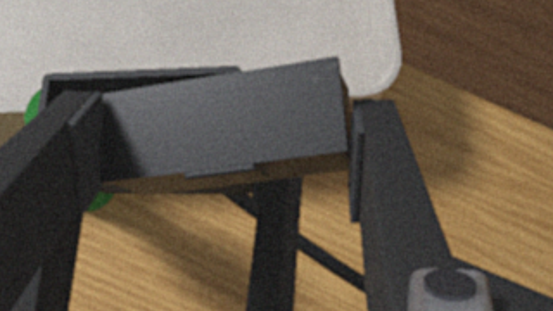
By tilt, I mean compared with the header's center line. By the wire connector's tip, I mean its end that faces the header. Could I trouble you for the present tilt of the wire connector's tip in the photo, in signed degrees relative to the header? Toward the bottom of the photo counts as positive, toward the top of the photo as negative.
-5°
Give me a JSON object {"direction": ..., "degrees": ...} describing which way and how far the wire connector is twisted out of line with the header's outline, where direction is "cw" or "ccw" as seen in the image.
{"direction": "ccw", "degrees": 7}
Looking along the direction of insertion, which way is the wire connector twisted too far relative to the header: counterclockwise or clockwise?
counterclockwise
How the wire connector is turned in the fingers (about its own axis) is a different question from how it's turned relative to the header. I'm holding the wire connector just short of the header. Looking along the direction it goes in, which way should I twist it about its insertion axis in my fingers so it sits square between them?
Clockwise
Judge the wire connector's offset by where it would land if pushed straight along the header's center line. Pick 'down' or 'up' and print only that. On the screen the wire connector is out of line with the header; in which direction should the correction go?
up
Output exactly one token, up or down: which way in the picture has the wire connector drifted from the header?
down
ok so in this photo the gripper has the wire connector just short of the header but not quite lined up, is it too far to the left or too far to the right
too far to the right
